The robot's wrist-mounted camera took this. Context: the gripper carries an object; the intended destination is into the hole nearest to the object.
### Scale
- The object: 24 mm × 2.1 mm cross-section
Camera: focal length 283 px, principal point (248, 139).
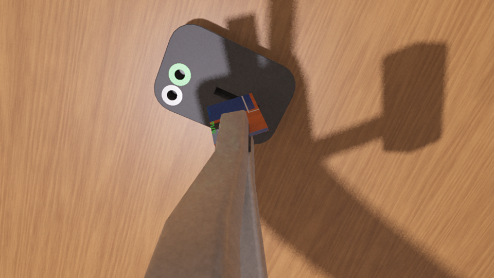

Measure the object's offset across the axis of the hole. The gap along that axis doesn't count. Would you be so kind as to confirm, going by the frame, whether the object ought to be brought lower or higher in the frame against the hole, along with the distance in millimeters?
Lower, 1.9 mm
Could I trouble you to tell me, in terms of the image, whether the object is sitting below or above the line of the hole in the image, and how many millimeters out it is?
Above, 1.9 mm
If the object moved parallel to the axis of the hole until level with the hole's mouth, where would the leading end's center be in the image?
(230, 96)
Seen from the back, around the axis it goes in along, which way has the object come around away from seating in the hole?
Counterclockwise
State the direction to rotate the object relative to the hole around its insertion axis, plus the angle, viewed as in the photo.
clockwise, 40°
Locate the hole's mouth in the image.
(236, 100)
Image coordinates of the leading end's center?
(229, 101)
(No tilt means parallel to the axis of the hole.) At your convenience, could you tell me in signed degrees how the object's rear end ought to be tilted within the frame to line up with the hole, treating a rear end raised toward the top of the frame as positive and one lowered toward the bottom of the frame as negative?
+17°
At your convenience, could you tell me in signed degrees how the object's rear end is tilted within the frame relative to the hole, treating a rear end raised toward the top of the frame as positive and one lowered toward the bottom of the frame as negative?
-17°
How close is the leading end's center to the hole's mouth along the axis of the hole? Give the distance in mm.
Can't tell exactly when looking along the axis: roughly 10 to 27 mm. A side view would settle it.
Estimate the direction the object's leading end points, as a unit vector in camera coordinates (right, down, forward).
[-0.21, -0.59, 0.78]
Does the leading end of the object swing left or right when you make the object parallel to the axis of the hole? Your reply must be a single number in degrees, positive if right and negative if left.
10
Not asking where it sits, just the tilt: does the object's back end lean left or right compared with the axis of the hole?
Right
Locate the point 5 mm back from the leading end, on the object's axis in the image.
(231, 106)
